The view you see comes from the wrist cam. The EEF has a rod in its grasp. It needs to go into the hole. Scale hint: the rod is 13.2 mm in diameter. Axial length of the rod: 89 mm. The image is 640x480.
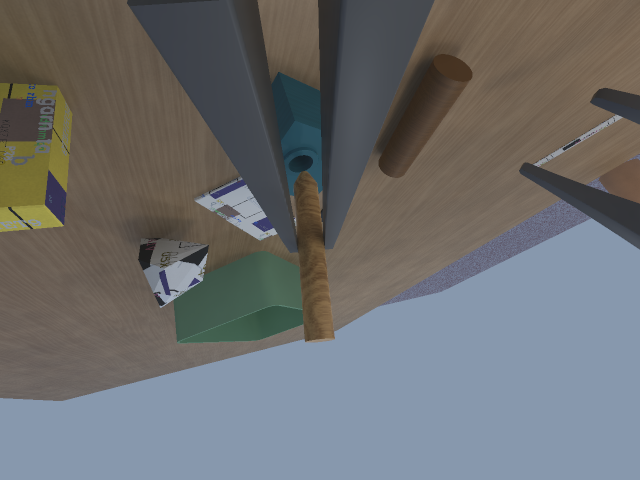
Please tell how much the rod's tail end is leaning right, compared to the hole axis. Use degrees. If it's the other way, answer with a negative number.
-10

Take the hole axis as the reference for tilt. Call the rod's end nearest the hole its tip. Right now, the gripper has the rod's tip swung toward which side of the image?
Right
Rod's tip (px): (304, 173)
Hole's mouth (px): (300, 164)
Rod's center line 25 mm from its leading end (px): (307, 213)
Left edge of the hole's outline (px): (288, 168)
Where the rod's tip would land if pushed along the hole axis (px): (301, 164)
